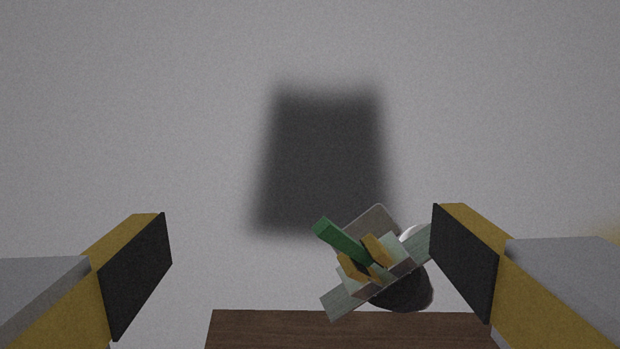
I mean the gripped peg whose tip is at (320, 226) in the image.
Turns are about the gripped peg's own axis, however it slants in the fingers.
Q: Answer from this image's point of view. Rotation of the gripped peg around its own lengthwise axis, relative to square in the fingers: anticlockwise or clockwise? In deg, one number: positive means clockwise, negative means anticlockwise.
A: -9
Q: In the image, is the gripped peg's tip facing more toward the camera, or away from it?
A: toward
